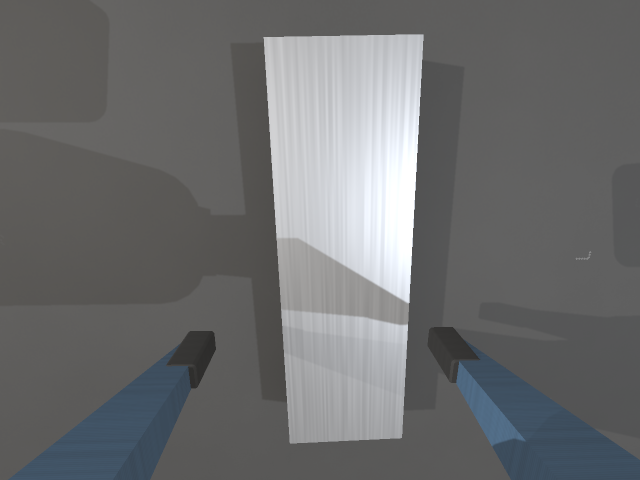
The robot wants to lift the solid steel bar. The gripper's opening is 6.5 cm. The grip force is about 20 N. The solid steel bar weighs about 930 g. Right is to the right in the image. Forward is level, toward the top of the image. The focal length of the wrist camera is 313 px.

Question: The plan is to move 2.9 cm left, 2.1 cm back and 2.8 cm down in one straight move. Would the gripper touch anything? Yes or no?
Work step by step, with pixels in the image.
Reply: Path of the gripper's tip: [322, 338] to [248, 346]
Height above the table: 3.1 cm to 0.3 cm
After 1.8 cm, a finger hits the solid steel bar at [384, 348].
Answer: Yes

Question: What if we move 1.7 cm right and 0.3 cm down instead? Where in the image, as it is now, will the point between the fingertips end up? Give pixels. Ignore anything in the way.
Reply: [374, 332]

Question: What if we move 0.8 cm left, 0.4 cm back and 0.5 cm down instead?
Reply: [296, 341]

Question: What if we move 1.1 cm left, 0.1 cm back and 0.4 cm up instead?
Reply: [287, 349]

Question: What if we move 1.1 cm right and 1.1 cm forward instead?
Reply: [360, 304]
